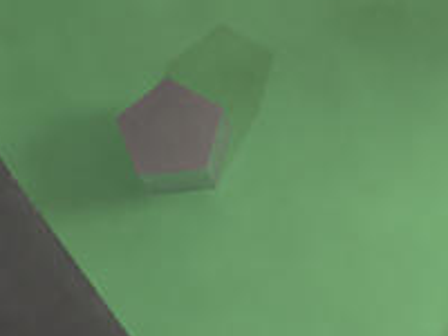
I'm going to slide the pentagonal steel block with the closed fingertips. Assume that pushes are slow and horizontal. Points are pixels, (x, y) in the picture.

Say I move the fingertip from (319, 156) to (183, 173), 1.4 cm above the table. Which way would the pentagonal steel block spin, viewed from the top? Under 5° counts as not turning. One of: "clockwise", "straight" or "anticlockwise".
clockwise
